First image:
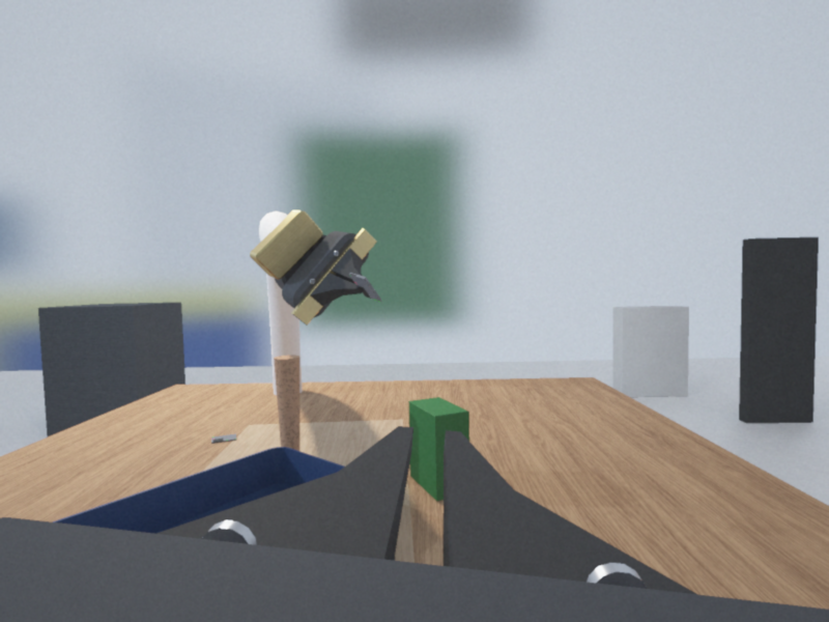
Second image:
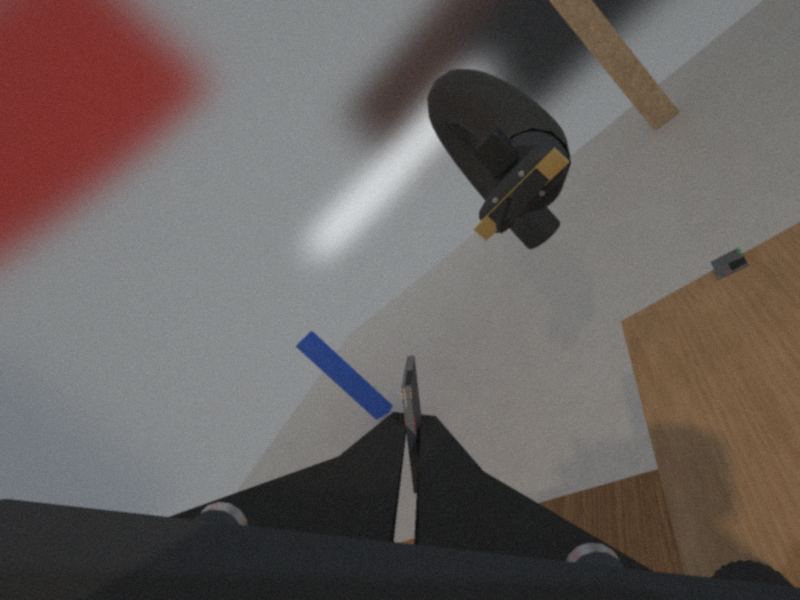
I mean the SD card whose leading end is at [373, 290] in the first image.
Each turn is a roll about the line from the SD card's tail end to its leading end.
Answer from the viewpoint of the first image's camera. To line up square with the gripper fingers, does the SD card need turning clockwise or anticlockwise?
anticlockwise
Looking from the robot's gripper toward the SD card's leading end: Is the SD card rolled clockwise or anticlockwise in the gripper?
anticlockwise
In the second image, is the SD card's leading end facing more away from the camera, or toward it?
away
